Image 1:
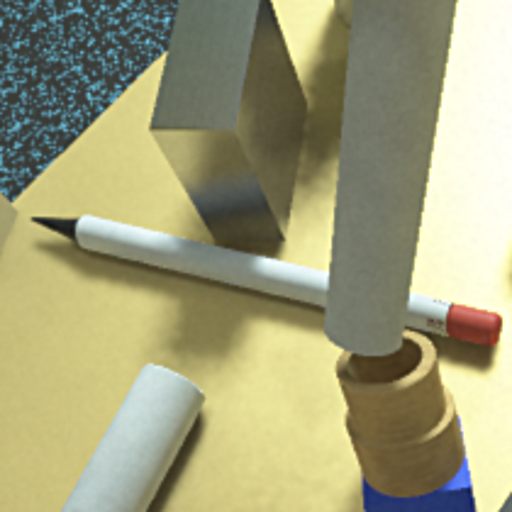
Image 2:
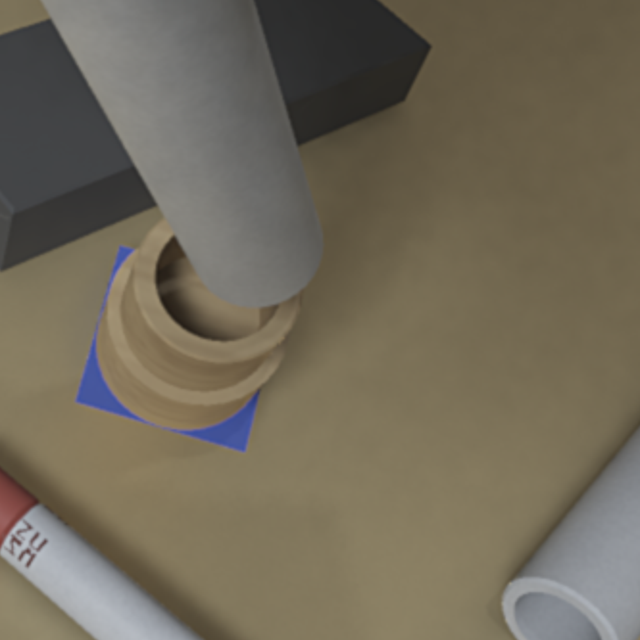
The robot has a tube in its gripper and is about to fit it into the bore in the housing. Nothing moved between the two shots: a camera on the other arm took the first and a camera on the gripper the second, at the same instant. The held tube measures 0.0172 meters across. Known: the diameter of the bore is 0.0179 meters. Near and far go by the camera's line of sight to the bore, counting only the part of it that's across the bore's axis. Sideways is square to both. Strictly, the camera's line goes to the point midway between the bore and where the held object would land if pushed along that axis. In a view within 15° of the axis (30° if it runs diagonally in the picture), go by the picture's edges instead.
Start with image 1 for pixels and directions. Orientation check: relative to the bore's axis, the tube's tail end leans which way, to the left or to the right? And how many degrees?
21° right

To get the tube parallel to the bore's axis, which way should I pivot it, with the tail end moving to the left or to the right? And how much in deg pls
21° left

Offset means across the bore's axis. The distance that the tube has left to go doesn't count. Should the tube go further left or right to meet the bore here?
right

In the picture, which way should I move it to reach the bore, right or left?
right

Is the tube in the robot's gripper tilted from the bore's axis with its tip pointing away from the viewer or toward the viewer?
toward

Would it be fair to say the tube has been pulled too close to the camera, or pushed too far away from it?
pulled

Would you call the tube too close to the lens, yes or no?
Yes
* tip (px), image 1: (363, 334)
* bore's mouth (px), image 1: (385, 359)
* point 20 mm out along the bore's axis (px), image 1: (363, 284)
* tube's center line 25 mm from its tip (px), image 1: (377, 226)
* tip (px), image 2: (256, 246)
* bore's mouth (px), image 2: (218, 279)
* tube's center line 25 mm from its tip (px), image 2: (223, 166)
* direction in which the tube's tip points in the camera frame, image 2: [0.31, 0.35, 0.88]
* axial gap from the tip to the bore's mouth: 9 mm
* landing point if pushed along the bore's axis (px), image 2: (242, 269)
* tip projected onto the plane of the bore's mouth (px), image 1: (373, 367)
